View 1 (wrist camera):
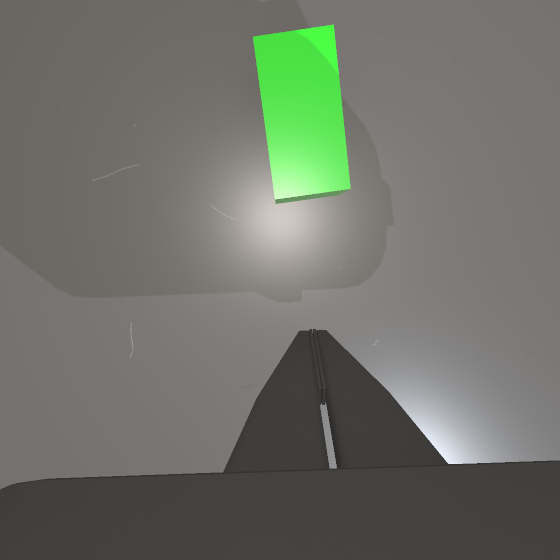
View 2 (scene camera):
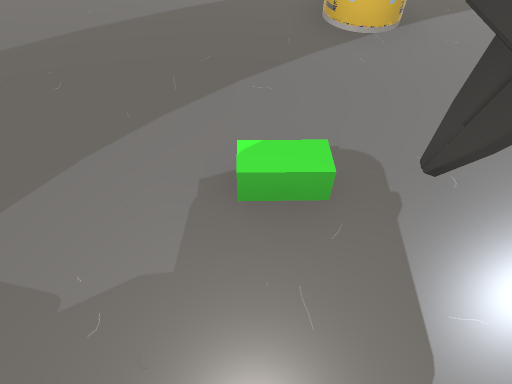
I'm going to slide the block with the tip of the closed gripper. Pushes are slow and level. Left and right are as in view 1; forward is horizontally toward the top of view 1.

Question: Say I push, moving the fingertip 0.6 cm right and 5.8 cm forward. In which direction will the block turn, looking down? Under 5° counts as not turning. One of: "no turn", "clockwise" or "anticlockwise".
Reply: anticlockwise

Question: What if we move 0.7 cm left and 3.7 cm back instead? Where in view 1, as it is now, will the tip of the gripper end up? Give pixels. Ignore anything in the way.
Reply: (290, 434)
